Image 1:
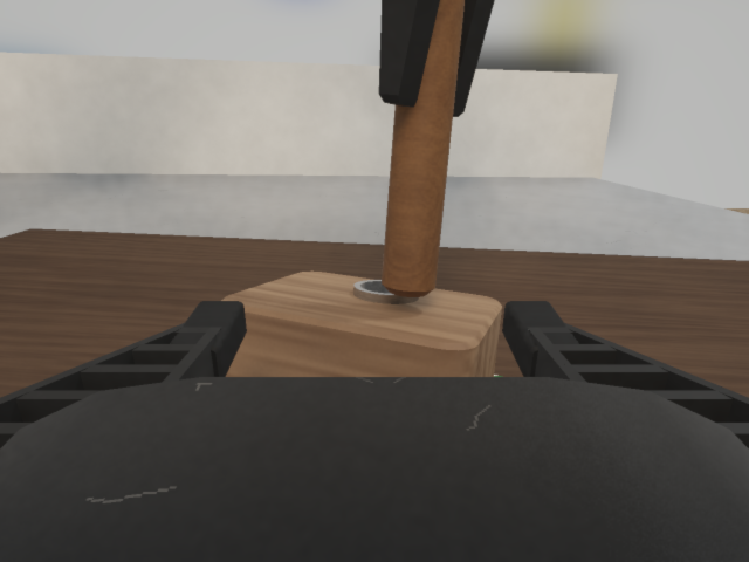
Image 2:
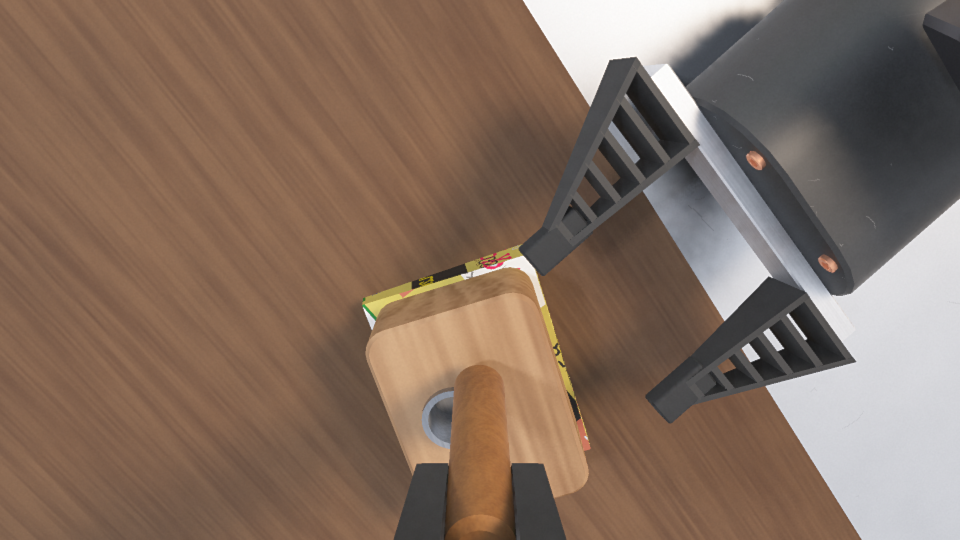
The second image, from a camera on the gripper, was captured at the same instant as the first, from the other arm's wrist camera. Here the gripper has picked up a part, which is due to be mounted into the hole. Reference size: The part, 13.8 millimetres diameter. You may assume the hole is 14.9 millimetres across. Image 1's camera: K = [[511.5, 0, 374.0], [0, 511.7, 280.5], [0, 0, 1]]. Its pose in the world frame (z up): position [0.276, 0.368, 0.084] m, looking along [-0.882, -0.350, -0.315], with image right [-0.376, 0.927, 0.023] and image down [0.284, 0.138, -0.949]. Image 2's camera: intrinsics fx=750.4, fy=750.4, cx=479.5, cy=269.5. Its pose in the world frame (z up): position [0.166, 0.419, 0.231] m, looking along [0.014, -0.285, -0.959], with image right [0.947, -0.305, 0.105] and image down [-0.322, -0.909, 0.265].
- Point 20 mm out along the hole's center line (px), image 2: [451, 458]
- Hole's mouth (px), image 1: [386, 287]
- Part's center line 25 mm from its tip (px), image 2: [479, 428]
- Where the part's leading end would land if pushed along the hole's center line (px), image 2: [479, 381]
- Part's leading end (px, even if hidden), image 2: [479, 384]
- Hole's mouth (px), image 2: [454, 420]
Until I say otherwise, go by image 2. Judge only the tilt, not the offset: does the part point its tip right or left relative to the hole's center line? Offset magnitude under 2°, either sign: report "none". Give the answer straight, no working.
none
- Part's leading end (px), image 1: [407, 292]
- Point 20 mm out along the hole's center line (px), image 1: [391, 215]
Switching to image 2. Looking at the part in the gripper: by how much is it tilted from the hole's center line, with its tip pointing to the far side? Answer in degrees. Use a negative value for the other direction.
1
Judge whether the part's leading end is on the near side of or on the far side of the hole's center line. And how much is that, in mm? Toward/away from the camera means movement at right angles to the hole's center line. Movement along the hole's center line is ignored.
Near side, 12.5 mm
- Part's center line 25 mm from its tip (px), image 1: [416, 193]
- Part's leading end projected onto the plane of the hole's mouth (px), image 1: [407, 300]
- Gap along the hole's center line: 2.0 mm
